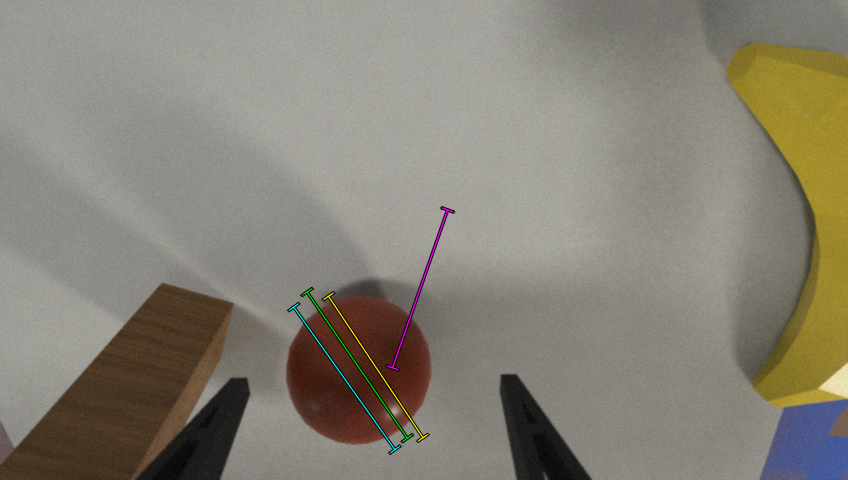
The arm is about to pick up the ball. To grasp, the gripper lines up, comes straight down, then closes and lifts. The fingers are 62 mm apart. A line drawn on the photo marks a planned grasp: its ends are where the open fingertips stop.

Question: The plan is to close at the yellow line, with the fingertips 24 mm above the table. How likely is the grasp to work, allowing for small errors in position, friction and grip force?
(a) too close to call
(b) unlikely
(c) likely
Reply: c
